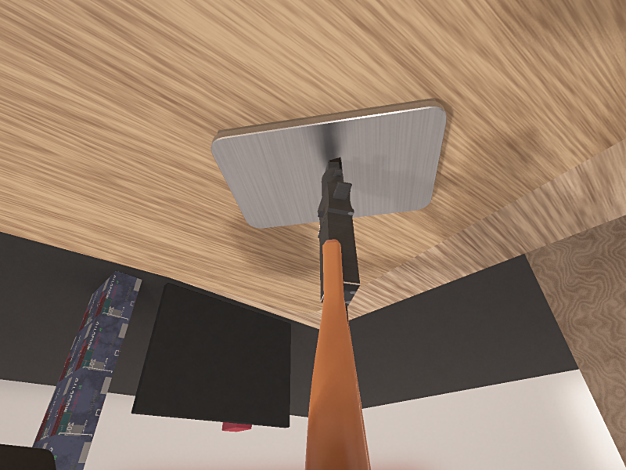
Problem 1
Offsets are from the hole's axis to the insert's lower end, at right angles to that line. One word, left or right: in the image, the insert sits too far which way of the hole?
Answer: left
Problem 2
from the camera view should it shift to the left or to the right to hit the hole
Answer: to the right
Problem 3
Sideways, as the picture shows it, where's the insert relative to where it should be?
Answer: Too far left
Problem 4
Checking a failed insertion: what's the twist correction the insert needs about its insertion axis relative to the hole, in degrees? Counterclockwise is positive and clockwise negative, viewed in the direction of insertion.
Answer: 22°
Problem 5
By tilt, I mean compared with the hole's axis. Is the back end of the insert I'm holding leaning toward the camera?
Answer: Yes.
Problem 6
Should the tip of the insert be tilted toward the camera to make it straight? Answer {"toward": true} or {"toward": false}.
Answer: {"toward": true}
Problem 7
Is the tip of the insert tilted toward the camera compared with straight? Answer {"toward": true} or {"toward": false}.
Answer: {"toward": false}
